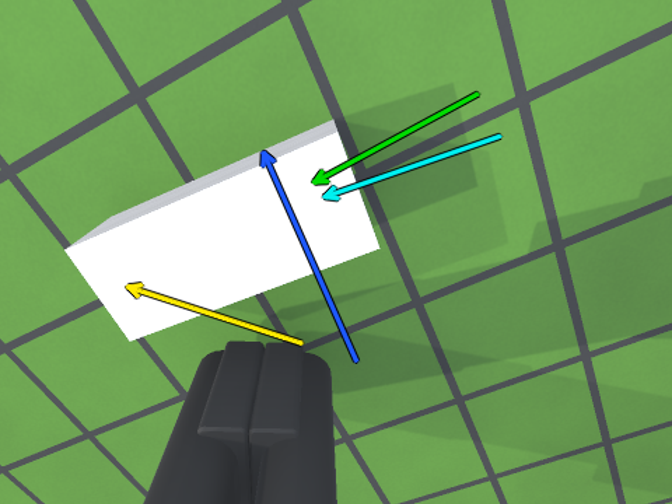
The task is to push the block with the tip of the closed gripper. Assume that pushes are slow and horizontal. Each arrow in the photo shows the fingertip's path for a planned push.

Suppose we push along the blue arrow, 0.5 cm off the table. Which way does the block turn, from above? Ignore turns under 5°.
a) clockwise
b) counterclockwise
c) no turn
b
